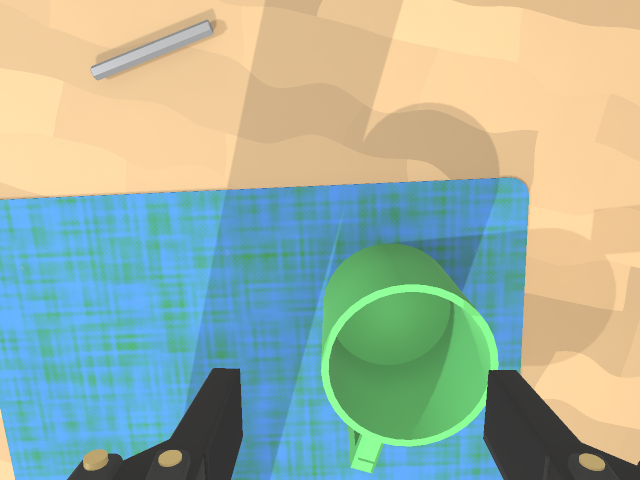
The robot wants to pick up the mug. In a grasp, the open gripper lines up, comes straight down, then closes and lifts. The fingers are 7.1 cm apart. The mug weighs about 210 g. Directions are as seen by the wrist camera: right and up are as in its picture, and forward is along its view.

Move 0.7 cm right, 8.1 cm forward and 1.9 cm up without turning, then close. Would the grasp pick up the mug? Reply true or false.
false
